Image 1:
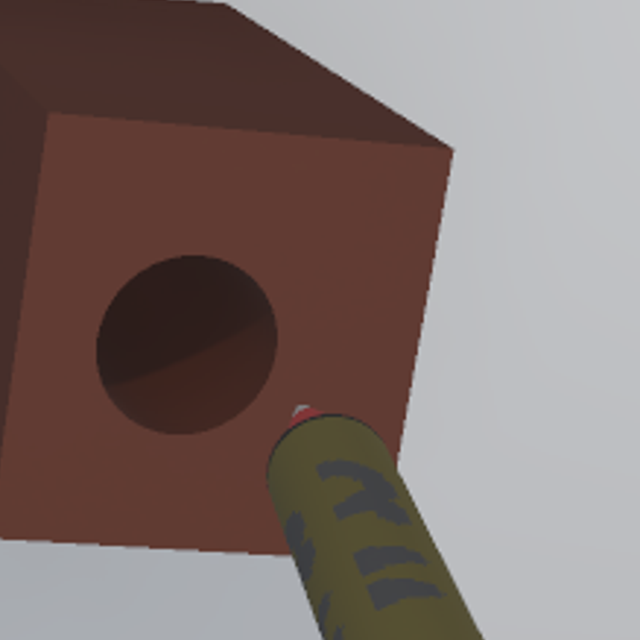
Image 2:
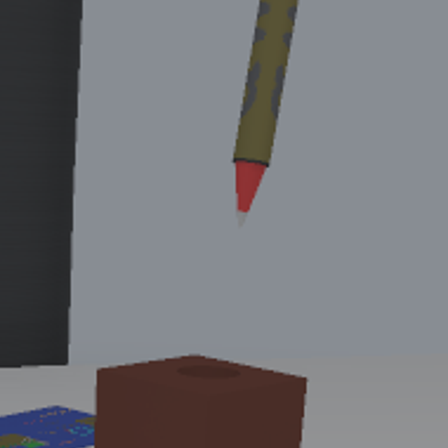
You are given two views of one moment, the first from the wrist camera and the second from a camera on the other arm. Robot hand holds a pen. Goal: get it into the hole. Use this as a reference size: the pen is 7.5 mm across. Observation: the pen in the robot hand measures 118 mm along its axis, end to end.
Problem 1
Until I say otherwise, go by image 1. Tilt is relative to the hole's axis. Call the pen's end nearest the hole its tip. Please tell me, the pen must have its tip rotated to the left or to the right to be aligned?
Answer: To the left.
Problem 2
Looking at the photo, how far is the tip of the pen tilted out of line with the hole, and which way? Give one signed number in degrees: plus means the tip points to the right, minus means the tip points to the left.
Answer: 10°
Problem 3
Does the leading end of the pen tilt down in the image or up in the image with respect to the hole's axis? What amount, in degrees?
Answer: 1 degree down
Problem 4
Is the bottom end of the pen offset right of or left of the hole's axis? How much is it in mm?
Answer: 1 mm left
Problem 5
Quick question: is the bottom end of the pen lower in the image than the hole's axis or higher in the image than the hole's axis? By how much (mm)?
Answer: 5 mm higher
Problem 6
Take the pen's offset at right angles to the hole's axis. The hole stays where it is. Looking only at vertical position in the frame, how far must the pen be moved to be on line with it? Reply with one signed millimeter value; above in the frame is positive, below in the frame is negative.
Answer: -5 mm
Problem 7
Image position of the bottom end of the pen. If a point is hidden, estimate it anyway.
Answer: x=301, y=410
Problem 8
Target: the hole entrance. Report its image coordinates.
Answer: x=187, y=345
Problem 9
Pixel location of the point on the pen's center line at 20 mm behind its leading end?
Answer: x=347, y=516
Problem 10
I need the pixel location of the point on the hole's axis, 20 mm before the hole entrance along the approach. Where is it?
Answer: x=263, y=430
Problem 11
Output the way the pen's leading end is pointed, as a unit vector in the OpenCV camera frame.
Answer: [0.00, -0.29, 0.96]
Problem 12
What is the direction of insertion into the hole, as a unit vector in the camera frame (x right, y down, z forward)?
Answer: [-0.17, -0.29, 0.94]
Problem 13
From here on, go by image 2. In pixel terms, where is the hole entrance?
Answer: x=208, y=371
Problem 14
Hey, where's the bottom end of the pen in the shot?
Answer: x=239, y=227
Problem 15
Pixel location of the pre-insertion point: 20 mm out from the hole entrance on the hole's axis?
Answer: x=214, y=277
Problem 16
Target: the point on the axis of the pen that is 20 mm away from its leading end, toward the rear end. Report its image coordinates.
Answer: x=257, y=125
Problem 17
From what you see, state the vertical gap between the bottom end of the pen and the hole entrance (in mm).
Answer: 30
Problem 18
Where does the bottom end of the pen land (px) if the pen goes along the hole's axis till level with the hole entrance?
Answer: x=229, y=374
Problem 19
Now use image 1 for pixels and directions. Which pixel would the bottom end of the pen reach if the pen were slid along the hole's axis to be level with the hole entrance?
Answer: x=179, y=283
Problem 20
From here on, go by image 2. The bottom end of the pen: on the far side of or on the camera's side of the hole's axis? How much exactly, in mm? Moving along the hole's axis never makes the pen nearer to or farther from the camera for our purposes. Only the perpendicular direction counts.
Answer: 2 mm to the camera's side
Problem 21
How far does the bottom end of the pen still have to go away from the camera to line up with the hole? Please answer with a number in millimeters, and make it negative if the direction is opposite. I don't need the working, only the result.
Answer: 2
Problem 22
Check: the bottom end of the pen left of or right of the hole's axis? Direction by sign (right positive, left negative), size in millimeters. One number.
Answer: 4
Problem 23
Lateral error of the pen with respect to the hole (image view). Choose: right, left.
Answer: Right
